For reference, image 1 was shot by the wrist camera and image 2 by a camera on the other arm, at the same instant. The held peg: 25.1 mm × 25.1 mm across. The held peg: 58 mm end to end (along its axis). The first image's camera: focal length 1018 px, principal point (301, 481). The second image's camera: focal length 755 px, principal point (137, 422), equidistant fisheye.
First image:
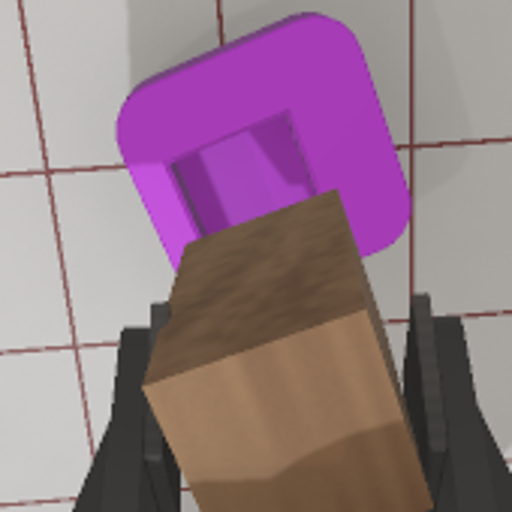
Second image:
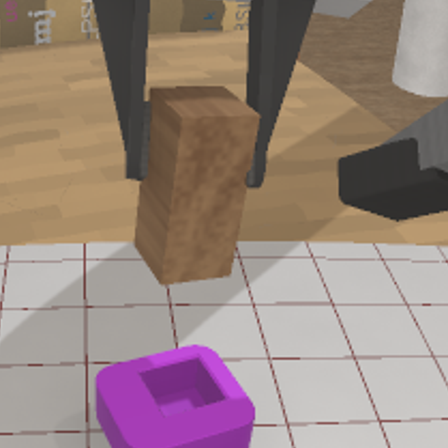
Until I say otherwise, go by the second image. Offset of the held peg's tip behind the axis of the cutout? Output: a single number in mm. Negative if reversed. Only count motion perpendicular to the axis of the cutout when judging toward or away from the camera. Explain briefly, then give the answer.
Tip at (181, 260), cutout at (182, 383)
Gap along the axis ≈ 53.7 mm
Pushed straight in, it lands at (173, 377)
Its miss has a component of 5.4 px away from the viewer
Scale that way ≈ 1.77 px/mm
Offset = 5.4 / 1.77 = 3.1 mm
So: 3.1

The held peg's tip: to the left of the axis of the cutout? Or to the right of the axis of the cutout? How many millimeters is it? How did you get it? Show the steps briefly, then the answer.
Tip at (181, 260), cutout at (182, 383)
Gap along the axis ≈ 53.7 mm
Pushed straight in, it lands at (173, 377)
Its miss has a component of 9.3 px to the left
Scale that way ≈ 2.61 px/mm
Offset = 9.3 / 2.61 = 3.6 mm
So: Left, 3.6 mm

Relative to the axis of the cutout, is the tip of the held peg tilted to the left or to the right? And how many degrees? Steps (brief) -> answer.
Tip at (181, 260)
50 mm back along its center line: (200, 123)
If it were straight, that would be at (189, 124)
The difference has a component of 10.9 px to the right
At about 3.31 px/mm, that's 10.9 / 3.31 = 3.3 mm
Its back end leans asin(3.3 / 50) = 4° that way, so its tip points to the left
So: Left, 4°

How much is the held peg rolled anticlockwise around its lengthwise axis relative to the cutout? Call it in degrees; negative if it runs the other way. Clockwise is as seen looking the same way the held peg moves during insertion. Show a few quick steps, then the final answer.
Across its tip, its midline runs from (146, 264) to (214, 256)
Matched to the cutout, that would run from (147, 265) to (214, 255)
So it's rolled about 2° clockwise
So: -2

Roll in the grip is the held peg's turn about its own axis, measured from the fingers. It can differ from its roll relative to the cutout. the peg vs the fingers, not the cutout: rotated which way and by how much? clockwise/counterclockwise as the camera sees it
counterclockwise, 18°

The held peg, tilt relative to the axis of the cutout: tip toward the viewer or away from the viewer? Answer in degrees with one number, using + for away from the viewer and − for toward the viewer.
-2

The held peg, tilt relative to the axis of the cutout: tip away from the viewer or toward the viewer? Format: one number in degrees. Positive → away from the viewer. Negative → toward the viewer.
-2
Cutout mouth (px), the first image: (252, 200)
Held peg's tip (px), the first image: (288, 290)
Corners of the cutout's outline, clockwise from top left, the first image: (169, 165), (286, 114), (332, 233), (219, 280)
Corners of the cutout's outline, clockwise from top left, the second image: (138, 370), (198, 355), (227, 397), (164, 414)
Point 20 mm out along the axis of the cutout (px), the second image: (185, 343)
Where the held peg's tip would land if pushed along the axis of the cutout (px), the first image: (268, 216)

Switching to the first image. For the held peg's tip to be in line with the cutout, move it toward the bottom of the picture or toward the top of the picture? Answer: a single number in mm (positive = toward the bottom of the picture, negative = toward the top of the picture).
-3.4

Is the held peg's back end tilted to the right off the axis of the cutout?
No

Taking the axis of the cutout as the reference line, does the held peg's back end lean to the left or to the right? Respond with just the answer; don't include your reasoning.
Left
